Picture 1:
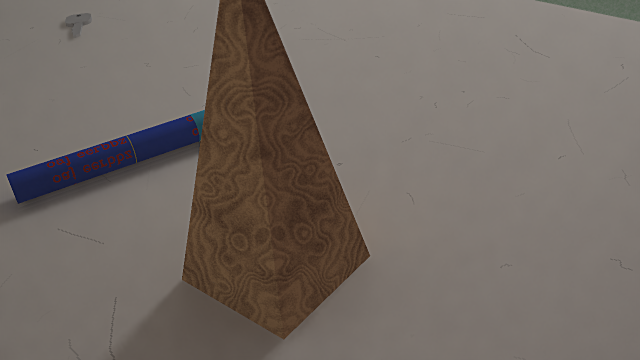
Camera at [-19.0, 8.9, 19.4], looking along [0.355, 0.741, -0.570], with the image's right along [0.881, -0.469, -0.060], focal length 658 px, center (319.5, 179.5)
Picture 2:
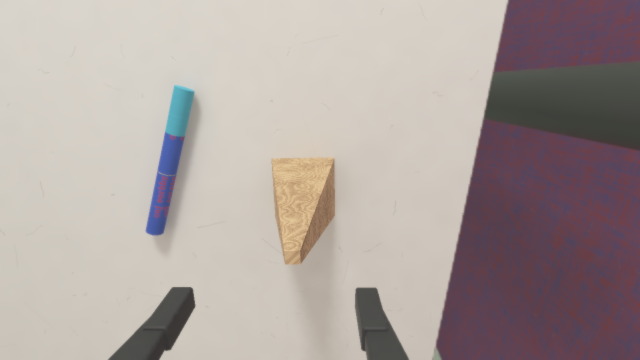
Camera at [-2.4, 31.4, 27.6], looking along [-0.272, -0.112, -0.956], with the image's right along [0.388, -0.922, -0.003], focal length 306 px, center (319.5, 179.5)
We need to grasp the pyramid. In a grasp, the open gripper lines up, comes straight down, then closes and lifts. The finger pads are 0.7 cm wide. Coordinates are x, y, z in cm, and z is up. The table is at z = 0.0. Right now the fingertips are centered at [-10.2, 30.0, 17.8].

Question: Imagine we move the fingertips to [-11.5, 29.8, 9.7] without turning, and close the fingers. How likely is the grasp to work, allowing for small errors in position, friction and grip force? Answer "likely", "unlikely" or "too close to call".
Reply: likely
